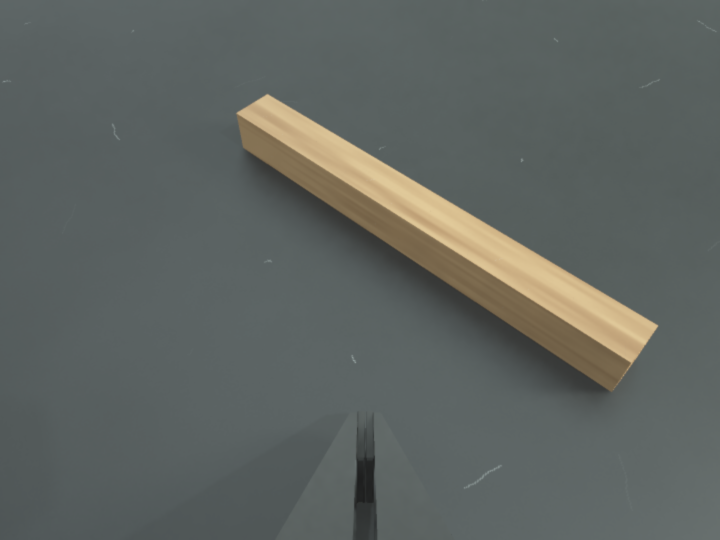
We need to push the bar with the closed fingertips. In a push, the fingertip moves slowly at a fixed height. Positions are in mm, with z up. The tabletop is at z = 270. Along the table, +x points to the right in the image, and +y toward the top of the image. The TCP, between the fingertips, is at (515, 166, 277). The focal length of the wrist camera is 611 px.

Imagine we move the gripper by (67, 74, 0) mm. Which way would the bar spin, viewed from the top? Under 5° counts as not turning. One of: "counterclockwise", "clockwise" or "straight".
counterclockwise

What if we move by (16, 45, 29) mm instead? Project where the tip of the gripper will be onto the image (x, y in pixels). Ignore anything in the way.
(418, 250)

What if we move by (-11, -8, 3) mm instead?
(327, 454)
